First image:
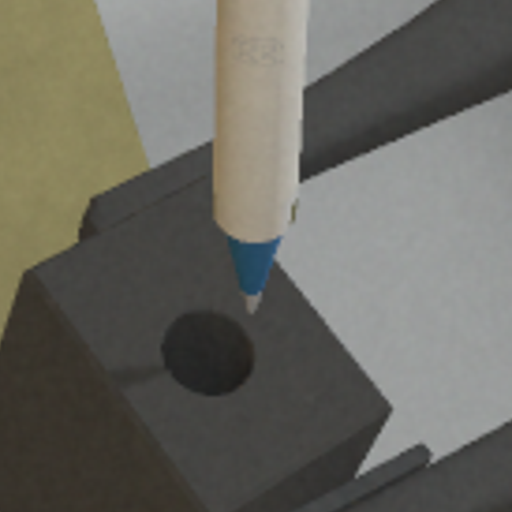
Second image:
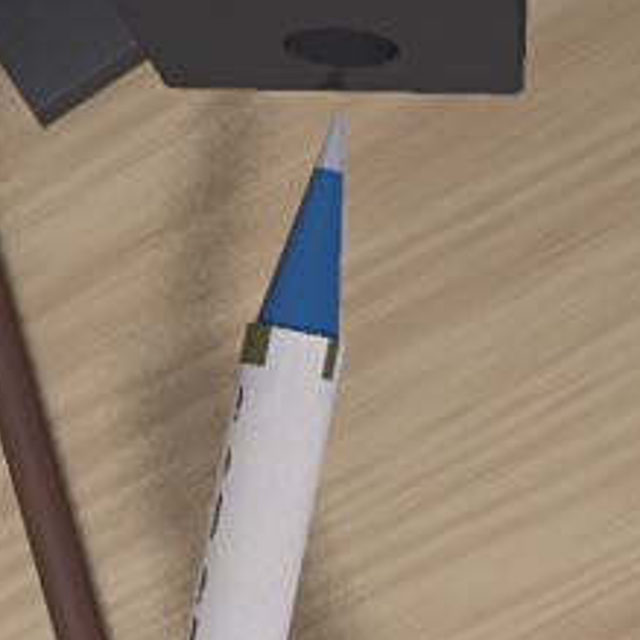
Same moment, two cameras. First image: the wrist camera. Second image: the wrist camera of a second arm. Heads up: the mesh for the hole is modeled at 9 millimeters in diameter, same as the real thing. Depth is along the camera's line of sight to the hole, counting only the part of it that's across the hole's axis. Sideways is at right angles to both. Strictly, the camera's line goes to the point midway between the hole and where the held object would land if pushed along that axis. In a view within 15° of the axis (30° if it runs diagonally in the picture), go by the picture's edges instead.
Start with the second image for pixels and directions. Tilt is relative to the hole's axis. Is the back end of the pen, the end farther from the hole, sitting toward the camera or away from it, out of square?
Away from it

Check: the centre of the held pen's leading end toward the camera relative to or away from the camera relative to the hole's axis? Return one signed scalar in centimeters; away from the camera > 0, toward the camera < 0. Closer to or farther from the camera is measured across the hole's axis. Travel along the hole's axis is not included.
-0.30

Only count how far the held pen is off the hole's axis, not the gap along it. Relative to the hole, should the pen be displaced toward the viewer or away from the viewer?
Away from the viewer

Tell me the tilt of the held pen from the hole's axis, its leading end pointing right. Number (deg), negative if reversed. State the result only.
7

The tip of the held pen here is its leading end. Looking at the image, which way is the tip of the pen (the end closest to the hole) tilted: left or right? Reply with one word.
right
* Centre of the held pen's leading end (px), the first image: (250, 309)
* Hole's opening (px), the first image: (207, 351)
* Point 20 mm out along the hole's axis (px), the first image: (258, 238)
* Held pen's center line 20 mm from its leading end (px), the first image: (255, 184)
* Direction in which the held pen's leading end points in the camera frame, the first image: [-0.01, 0.74, 0.67]
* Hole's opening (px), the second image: (339, 50)
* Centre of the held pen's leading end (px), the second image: (339, 116)
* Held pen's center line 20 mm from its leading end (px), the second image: (287, 377)
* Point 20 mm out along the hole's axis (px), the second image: (322, 300)
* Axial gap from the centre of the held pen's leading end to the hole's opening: 0.64 cm
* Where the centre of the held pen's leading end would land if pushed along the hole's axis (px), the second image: (344, 36)
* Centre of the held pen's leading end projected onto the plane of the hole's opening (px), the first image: (235, 344)
